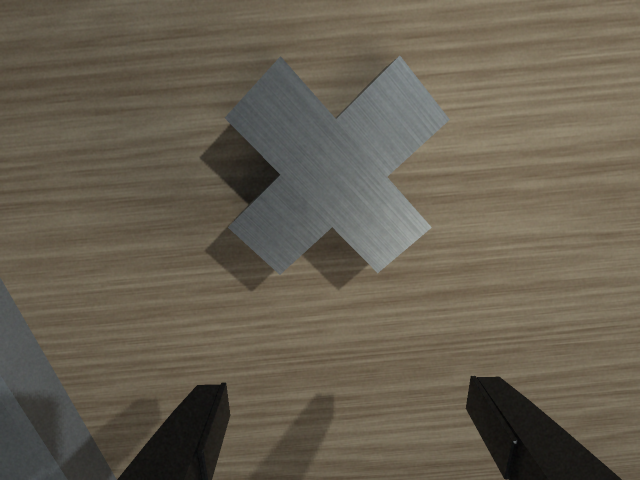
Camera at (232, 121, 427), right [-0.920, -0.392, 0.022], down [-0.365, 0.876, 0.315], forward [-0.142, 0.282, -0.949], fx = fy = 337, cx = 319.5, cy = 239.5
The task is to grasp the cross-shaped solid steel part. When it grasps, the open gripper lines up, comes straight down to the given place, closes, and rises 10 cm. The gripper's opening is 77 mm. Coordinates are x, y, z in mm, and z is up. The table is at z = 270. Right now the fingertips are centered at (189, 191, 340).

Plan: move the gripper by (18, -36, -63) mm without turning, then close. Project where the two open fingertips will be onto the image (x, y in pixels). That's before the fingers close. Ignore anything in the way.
(248, 224) and (415, 221)

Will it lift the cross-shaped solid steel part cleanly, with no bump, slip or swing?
No

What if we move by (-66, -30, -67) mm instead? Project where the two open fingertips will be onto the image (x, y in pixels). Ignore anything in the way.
(401, 294) and (550, 290)

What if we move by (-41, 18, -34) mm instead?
(322, 398) and (493, 393)

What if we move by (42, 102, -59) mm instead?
(122, 432) and (262, 428)

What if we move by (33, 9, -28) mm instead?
(158, 336) and (354, 331)

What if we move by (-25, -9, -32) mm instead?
(310, 342) and (495, 337)

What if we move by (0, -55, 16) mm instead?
(287, 273) and (619, 266)
